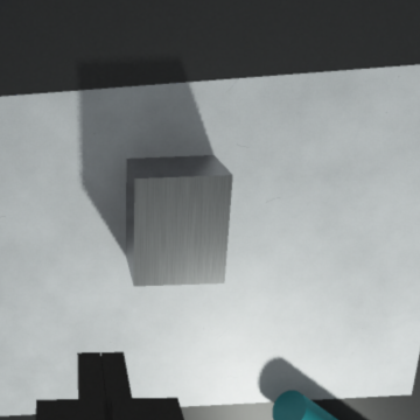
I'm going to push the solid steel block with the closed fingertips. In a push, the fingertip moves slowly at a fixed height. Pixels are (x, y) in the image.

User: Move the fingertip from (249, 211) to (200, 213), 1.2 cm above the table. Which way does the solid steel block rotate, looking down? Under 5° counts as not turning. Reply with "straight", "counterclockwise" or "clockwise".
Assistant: straight
